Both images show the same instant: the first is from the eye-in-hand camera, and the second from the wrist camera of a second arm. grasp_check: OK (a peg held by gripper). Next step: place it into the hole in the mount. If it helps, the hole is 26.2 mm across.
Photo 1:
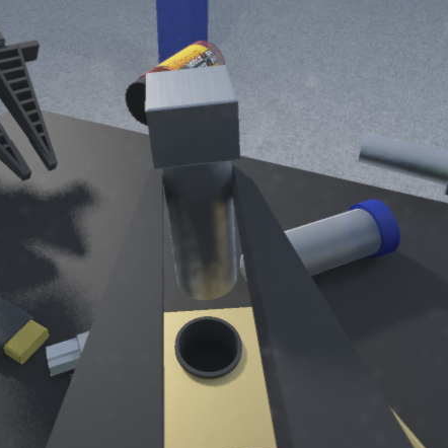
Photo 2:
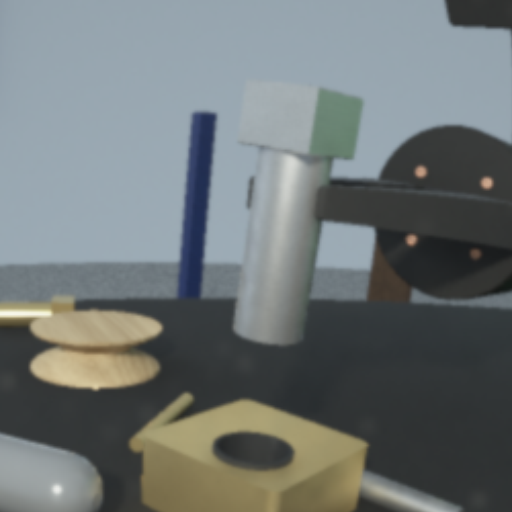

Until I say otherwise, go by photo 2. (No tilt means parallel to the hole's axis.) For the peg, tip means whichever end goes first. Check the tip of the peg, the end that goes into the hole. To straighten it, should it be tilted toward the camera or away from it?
Toward the camera

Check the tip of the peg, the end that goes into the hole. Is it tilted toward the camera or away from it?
Away from it

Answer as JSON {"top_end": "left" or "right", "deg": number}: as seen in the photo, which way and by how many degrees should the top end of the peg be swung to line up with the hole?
{"top_end": "left", "deg": 2}

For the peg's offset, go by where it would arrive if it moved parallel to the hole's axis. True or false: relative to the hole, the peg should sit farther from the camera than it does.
True
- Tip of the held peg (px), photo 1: [206, 276]
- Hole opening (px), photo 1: [208, 344]
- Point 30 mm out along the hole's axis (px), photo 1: [209, 298]
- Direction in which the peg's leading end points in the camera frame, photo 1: [0.08, 0.85, 0.52]
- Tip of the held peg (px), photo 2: [268, 332]
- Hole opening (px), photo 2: [253, 447]
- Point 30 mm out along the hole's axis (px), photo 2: [262, 367]
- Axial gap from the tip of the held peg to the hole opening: 0.043 m
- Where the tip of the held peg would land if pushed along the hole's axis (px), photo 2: [255, 448]
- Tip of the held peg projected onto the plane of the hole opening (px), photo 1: [205, 343]
